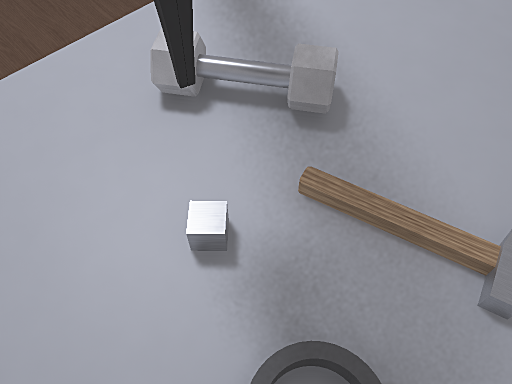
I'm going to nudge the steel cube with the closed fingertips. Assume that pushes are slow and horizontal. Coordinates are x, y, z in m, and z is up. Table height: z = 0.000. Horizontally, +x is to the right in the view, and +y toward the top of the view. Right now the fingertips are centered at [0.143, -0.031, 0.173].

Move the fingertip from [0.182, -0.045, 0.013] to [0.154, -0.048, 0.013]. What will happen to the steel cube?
It slides, and turns clockwise by about 15° (seen from above).
